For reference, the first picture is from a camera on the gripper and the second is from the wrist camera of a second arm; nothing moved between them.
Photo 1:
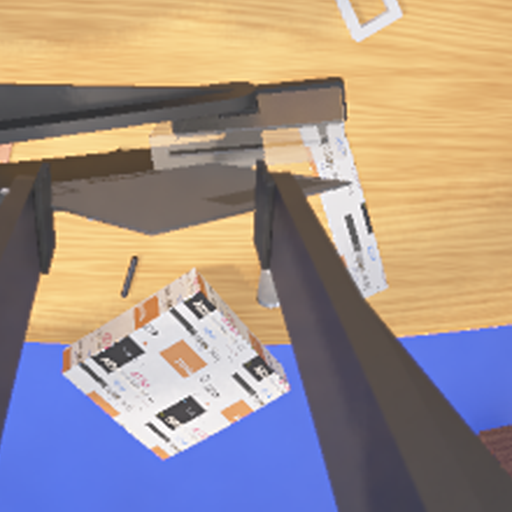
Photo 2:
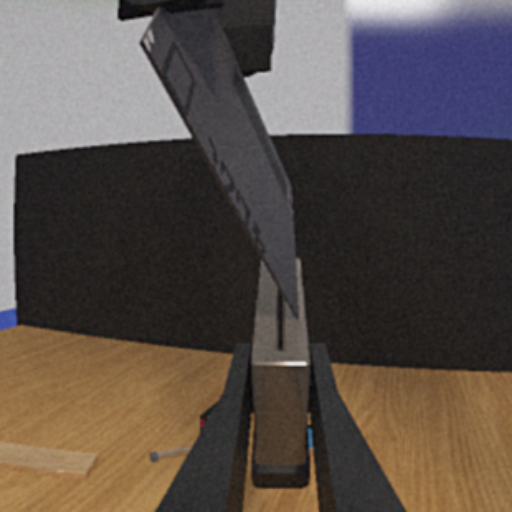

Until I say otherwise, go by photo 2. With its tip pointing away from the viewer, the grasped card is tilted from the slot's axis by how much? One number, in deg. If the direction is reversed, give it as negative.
30
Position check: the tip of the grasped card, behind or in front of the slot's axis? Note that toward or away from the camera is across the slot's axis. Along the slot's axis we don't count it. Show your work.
Photo 2: tip at (293, 245), slot at (280, 299)
Photo 1: tip at (278, 172), slot at (246, 148)
Let g be the gap along the axis, d the offset away from photo 2's camera, and s the offset to the right in photo 2
s ≈ 3.9 mm
In photo 2 it looks 16.8 mm out along the axis: 0.89 g + 0.45 d - 0.01 s = 16.8
In photo 1 it looks 12.0 mm across the axis (right is positive): 0.94 d + 0.35 s = 12.0
Solving: g = 13.2 mm, d = 11.3 mm
So: behind
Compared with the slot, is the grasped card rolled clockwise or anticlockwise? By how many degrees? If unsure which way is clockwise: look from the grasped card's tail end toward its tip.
clockwise, 3°
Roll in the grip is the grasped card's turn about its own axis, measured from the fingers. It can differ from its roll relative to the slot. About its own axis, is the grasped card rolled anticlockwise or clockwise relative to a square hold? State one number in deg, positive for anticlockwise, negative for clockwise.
-4
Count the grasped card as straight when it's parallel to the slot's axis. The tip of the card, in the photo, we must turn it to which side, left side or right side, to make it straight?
left
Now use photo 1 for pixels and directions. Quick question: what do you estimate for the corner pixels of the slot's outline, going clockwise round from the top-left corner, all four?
(171, 151), (323, 139), (323, 143), (171, 155)
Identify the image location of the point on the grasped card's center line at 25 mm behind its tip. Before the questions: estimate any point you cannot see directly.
(230, 182)
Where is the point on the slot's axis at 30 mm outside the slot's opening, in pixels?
(235, 187)
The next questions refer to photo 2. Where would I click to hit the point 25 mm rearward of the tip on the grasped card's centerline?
(267, 190)
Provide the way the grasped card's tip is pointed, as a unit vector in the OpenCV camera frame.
[0.31, 0.58, 0.75]
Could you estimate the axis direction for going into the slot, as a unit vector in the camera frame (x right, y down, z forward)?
[0.00, 0.92, 0.39]
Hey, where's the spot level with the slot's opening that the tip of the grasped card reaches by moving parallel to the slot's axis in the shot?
(293, 283)
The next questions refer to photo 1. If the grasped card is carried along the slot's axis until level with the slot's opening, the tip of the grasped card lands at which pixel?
(280, 156)
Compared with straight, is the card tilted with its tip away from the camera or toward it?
It's tilted with its tip away from the camera.
